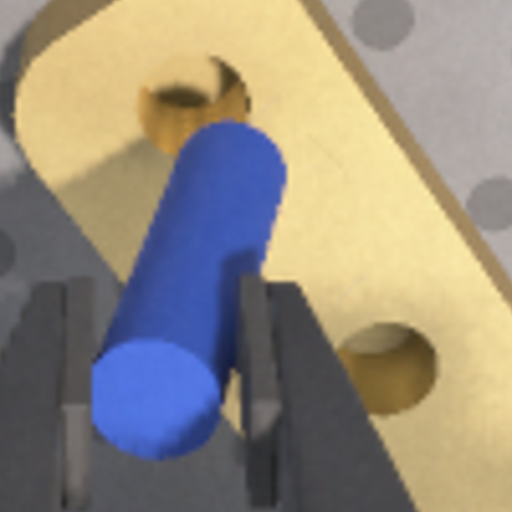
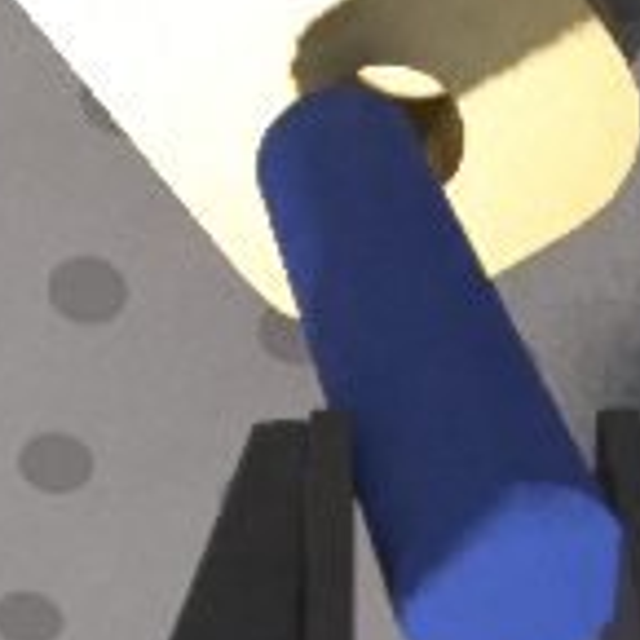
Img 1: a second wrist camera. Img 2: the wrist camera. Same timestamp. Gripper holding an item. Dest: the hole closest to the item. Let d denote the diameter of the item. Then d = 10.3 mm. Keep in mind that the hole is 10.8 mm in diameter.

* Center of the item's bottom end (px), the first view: [231, 173]
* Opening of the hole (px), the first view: [193, 106]
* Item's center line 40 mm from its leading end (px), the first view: [158, 385]
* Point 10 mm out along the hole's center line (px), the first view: [196, 147]
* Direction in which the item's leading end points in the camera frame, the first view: [0.18, -0.45, 0.88]
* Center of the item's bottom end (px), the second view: [336, 163]
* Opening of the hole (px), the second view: [385, 141]
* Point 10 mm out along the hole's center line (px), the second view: [388, 209]
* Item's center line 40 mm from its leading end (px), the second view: [498, 551]
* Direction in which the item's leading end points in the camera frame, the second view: [-0.18, -0.46, 0.87]
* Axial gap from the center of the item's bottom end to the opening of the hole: 9.2 mm
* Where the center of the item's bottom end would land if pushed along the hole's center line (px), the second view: [337, 102]
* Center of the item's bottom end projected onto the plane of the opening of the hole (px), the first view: [227, 134]

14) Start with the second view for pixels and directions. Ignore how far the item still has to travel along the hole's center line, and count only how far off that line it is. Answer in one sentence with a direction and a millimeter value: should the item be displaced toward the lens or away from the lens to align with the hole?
It should be displaced 2.9 mm away from the lens.

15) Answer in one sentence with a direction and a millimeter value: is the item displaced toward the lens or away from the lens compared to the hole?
It is displaced 2.9 mm toward the lens.

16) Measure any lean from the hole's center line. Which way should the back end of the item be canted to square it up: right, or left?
It should be canted left.

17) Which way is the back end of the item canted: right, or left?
It's canted right.

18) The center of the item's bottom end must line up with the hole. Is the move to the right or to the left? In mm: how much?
Right, 3.2 mm

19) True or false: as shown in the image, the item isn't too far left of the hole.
False
